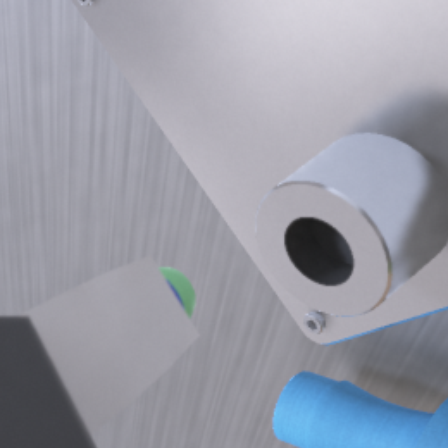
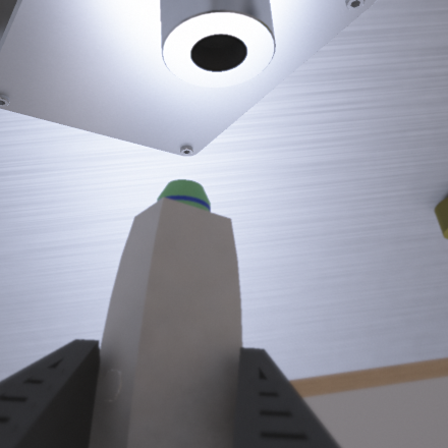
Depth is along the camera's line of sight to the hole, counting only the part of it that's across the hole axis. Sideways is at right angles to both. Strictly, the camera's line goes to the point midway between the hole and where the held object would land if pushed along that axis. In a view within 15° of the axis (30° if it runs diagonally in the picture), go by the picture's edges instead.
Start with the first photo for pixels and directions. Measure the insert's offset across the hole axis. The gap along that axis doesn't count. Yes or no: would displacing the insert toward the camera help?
No
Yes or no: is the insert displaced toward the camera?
Yes
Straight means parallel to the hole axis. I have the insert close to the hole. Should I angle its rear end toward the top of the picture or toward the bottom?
Bottom
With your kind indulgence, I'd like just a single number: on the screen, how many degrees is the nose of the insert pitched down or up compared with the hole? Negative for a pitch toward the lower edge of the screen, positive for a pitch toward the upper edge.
-3.3°
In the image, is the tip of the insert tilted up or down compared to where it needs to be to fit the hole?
down
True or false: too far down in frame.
False
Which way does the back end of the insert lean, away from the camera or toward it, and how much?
Toward the camera, 6.6 degrees.
